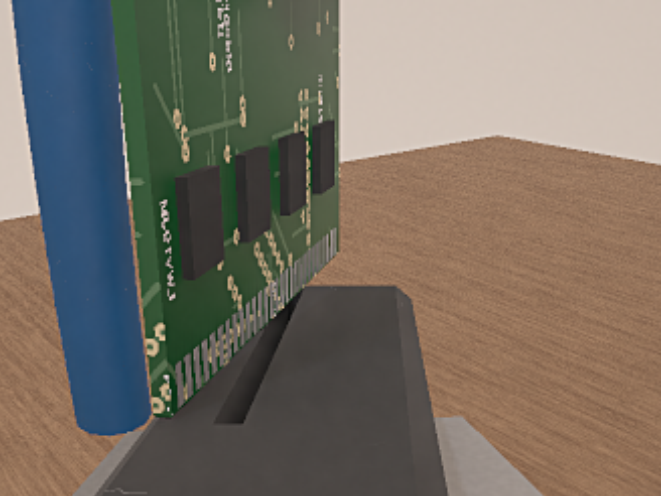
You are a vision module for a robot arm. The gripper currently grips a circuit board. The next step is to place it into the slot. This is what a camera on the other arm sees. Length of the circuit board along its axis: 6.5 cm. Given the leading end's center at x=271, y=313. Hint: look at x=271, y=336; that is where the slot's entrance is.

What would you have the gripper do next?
Tilt the circuit board's tail end 4 degrees away from the camera, pivoting on its leading end. Roll it 10 degrees counterclockwise, as seen from its tail end. Then guide it straight in.
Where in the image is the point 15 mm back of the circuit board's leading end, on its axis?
x=266, y=167
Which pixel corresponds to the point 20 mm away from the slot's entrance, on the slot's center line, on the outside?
x=267, y=139
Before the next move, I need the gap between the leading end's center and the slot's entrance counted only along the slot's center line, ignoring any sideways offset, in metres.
0.0024
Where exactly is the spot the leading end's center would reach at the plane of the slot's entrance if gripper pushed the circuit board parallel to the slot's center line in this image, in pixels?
x=271, y=336
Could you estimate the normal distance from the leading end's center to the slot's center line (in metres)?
0.0000
